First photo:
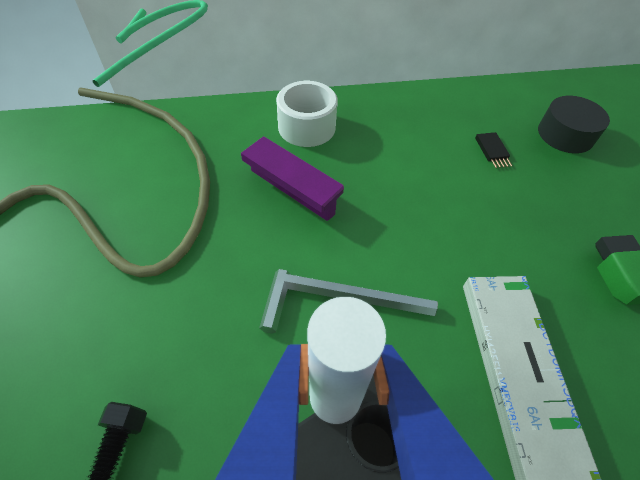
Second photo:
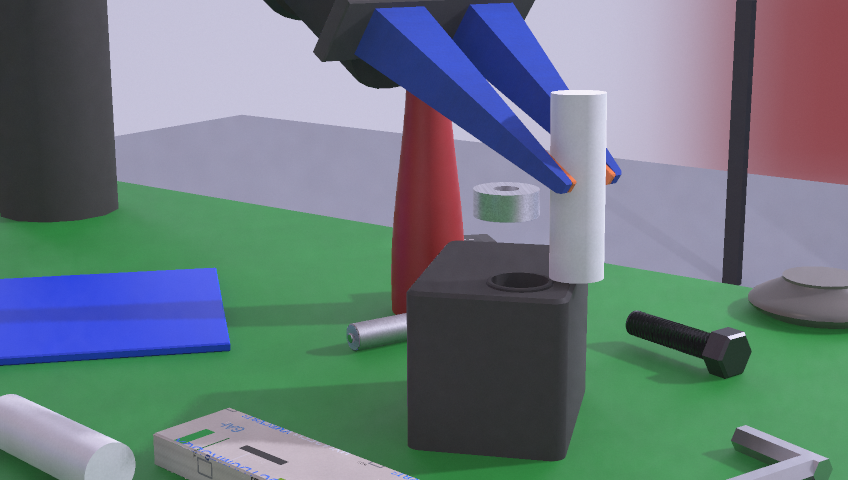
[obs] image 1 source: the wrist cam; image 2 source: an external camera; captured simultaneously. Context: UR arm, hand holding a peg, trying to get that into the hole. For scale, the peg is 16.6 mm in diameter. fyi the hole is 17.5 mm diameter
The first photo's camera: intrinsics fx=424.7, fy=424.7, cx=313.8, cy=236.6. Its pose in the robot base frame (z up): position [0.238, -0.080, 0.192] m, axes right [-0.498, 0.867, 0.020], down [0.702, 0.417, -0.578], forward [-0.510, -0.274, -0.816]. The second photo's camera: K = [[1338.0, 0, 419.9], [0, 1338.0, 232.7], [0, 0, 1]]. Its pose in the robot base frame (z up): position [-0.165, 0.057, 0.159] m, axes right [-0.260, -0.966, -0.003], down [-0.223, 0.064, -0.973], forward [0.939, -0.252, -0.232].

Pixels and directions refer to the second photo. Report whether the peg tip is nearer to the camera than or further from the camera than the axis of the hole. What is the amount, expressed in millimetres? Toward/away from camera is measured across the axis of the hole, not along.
Further, 3.2 mm
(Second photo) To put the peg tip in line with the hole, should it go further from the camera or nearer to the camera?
Nearer
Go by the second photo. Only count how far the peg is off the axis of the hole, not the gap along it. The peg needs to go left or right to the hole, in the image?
Left
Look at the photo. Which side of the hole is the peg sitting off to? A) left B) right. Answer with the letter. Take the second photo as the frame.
B
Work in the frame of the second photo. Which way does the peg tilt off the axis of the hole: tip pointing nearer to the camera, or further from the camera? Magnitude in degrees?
Nearer, 2 degrees
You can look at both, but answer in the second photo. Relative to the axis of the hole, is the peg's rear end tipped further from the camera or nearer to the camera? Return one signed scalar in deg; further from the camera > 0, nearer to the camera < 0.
+2
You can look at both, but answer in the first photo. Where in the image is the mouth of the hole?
[379, 434]
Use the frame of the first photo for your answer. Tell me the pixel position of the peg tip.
[335, 396]
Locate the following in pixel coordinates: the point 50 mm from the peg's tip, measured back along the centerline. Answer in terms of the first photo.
[344, 342]
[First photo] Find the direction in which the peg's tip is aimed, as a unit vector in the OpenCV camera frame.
[0.00, 0.55, 0.83]
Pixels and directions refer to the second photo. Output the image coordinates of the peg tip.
[576, 277]
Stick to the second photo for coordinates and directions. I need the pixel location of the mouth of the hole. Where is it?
[519, 280]
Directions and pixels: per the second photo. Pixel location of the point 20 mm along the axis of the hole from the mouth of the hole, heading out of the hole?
[520, 215]
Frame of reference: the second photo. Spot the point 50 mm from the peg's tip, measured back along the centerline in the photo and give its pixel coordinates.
[578, 112]
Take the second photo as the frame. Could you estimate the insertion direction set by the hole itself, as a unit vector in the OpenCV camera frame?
[0.00, 0.97, 0.23]
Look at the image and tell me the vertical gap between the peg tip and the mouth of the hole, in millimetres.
0.4 mm
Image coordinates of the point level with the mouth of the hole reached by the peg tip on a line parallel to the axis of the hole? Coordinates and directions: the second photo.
[576, 278]
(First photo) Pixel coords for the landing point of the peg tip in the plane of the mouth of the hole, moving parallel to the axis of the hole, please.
[335, 396]
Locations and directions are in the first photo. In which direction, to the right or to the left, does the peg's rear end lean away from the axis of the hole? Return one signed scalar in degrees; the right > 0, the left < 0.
-1
